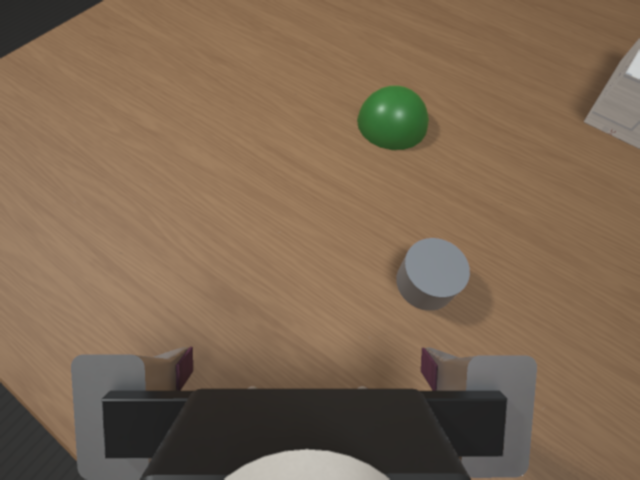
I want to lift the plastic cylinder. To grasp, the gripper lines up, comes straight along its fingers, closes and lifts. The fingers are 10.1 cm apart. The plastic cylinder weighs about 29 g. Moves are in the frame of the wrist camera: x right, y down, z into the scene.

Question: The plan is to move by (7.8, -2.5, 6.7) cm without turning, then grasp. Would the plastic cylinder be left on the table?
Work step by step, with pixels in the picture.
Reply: Open fingertips: (355, 283) and (516, 285)
Their height above the table: 1.8 cm
Way in: clear.
The fingers overlap it by 1.3 cm from their tips.
Width at the pads: 3.7 cm
Once gripped, the pads press on it about 10° from head-on.
Weight: about 29 g
Center of mass: (431, 274)
The pads can hold that.
Answer: No

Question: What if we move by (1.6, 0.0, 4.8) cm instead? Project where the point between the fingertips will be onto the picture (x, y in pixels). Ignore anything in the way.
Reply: (339, 332)

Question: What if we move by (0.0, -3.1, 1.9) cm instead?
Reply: (309, 284)

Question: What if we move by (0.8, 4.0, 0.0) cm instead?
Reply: (325, 448)

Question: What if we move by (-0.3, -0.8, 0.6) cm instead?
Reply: (302, 338)
